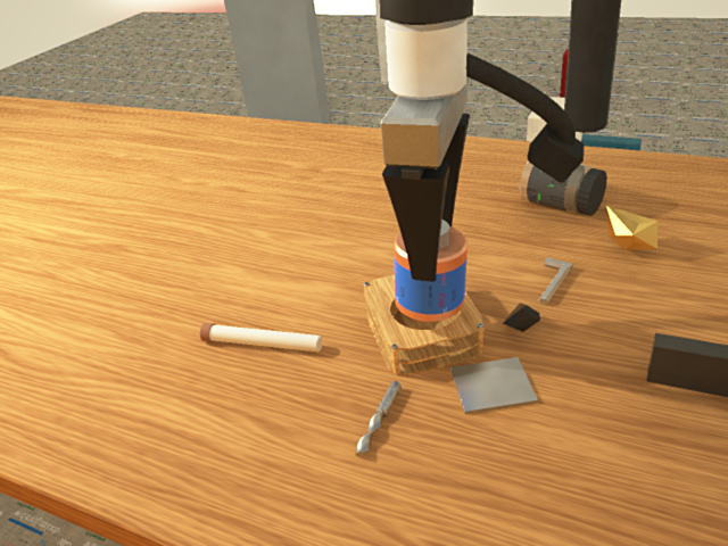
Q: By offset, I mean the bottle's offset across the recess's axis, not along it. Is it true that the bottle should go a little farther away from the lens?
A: Yes
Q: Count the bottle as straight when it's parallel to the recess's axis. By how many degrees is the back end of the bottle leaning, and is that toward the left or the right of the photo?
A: 3°, toward the right.
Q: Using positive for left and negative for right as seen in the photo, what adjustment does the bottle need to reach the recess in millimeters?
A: +4 mm
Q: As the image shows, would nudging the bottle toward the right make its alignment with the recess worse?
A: Yes
